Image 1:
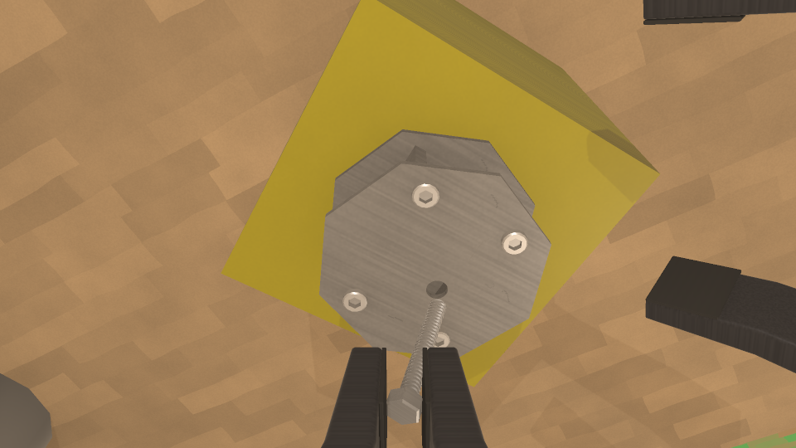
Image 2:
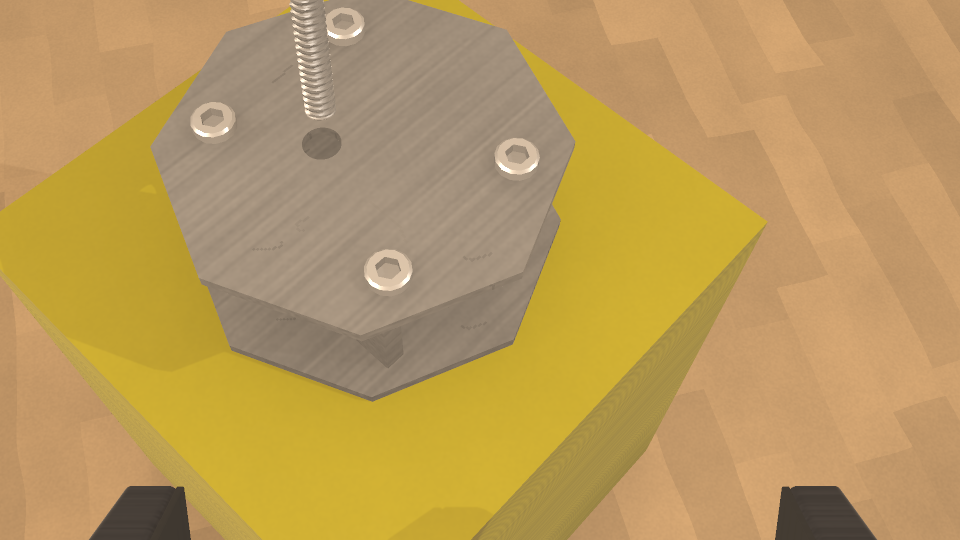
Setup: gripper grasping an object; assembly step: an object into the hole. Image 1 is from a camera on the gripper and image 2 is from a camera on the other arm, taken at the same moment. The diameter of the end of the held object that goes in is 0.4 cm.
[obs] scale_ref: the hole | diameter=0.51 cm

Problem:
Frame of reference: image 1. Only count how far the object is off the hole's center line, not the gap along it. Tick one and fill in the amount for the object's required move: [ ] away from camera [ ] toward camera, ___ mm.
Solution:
Away from camera, 1 mm
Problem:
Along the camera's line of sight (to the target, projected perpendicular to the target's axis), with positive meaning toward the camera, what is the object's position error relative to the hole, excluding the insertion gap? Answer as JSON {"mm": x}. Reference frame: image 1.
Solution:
{"mm": 1}
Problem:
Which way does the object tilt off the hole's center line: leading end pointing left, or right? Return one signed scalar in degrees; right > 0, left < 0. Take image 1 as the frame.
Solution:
15.1
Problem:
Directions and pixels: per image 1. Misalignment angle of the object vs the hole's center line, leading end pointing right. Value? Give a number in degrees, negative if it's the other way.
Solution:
15.1
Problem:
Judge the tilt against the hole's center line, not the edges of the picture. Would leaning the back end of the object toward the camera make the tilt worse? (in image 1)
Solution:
No
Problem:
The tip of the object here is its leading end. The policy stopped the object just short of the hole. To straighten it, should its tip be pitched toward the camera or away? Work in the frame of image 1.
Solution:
Its tip should be pitched away from the camera.
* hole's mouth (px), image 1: [436, 289]
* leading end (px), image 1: [438, 304]
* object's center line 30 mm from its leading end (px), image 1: [402, 410]
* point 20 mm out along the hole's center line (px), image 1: [441, 346]
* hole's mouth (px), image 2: [321, 143]
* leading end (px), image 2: [320, 111]
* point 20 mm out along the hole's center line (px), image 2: [302, 36]
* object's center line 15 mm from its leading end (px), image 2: [307, 3]
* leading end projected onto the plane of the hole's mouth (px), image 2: [326, 144]
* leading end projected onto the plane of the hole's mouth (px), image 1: [436, 287]
